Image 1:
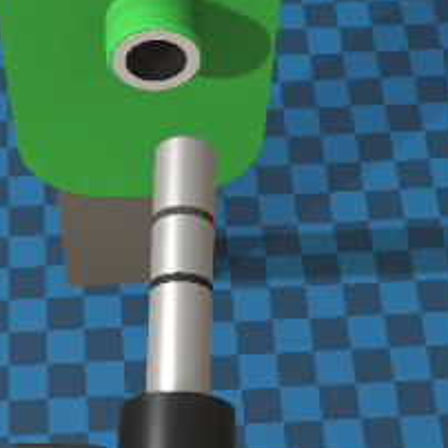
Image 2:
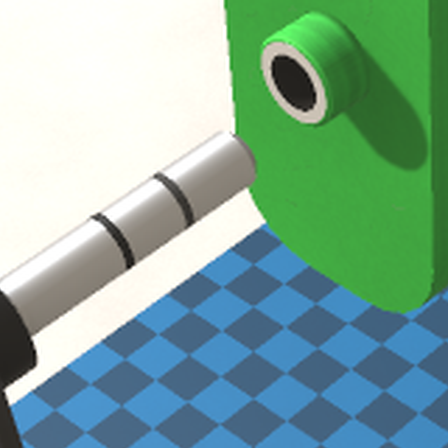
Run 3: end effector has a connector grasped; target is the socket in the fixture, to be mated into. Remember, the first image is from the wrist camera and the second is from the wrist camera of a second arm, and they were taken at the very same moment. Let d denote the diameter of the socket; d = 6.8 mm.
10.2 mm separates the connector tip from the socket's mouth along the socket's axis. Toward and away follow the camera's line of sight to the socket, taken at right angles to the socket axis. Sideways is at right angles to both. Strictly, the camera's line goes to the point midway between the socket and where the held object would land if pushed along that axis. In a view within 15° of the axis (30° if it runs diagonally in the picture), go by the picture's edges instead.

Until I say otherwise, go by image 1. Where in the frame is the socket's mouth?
[156, 60]
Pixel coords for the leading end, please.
[185, 145]
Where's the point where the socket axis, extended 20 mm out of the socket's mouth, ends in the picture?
[162, 214]
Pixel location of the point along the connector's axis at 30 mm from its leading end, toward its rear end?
[177, 411]
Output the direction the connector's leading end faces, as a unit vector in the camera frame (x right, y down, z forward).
[0.03, -0.93, 0.37]
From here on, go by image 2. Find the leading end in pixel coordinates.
[242, 152]
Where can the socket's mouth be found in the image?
[293, 82]
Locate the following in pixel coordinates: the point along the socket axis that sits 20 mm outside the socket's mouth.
[149, 175]
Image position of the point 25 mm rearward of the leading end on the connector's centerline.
[43, 288]
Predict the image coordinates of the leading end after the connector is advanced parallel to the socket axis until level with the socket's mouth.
[313, 106]
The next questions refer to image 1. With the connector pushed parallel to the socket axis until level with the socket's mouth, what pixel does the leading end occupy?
[181, 70]
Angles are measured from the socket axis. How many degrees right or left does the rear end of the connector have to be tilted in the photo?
4° right.
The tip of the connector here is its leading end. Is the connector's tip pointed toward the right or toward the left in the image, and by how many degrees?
Toward the right, 4°
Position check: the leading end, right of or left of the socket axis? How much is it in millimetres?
Right, 3 mm
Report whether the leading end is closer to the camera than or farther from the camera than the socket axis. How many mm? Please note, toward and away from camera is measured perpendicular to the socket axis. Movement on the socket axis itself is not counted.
Farther, 2 mm
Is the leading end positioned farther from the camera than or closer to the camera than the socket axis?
Farther
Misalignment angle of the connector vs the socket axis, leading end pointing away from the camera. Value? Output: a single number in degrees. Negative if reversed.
-5
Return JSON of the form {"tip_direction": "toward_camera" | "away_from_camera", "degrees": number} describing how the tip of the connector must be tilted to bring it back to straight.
{"tip_direction": "away_from_camera", "degrees": 5}
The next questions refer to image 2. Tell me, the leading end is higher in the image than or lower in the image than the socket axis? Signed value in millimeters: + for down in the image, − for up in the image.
3
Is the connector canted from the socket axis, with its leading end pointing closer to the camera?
Yes
